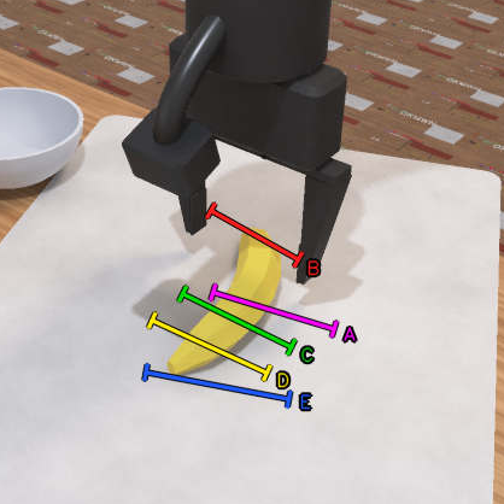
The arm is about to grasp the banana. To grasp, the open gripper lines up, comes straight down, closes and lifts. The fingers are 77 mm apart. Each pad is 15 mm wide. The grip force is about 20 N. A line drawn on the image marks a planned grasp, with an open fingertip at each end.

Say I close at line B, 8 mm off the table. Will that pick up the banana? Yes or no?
No
